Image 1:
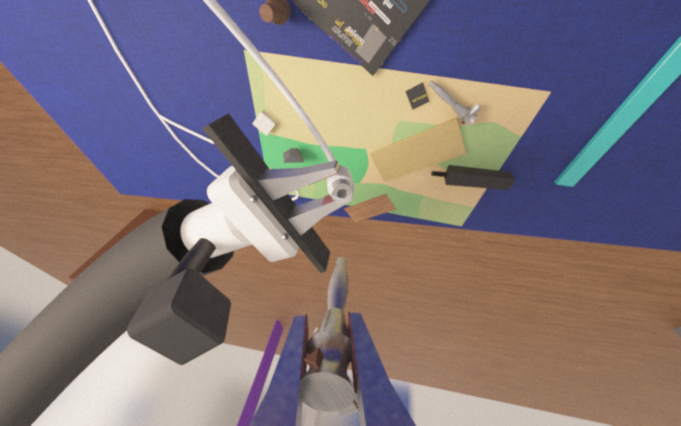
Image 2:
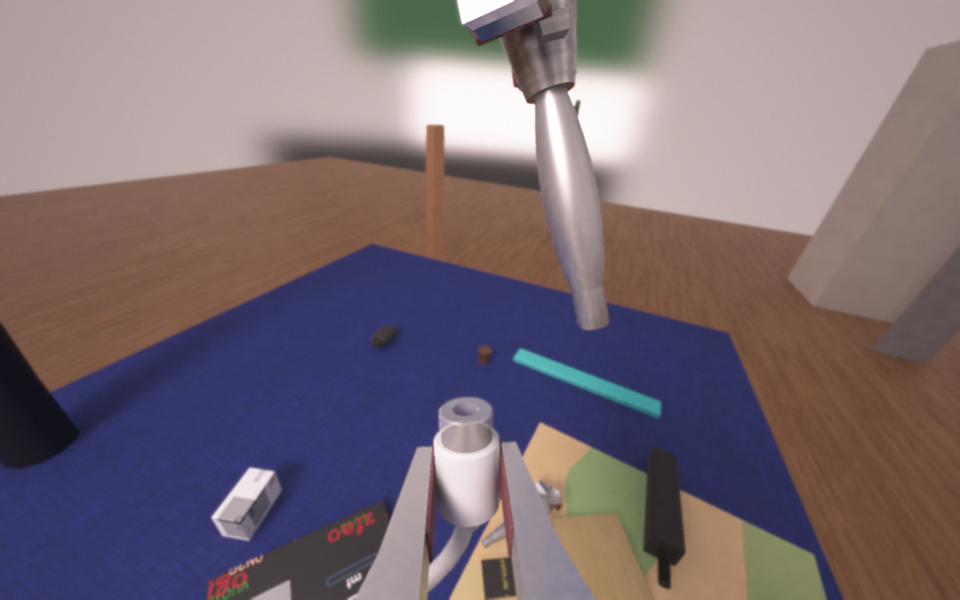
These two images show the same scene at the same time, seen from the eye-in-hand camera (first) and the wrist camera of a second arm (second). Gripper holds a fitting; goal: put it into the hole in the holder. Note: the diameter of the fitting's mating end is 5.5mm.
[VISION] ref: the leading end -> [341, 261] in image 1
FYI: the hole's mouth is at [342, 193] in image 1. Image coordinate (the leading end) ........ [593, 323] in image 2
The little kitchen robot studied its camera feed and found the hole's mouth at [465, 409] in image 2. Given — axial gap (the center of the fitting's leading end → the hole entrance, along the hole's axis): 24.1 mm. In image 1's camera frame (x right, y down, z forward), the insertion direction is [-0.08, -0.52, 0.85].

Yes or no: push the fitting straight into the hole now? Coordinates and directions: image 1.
No. Swing the fitting's back end 7 deg right and 12 deg away from the camera, pivoting on its leading end. Shift the fitting 5.6 mm right and 27.9 mm towards the camera. Then push it straight in.
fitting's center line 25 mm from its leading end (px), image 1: [338, 291]
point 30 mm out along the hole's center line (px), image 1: [347, 223]
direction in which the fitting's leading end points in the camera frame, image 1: [0.07, -0.35, 0.93]
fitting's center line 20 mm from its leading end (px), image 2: [573, 216]
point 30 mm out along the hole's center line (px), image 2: [461, 284]
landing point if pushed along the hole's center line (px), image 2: [588, 441]
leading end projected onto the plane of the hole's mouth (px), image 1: [338, 234]
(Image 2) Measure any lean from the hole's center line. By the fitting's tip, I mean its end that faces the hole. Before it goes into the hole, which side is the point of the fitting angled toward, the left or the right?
It's angled toward the right.
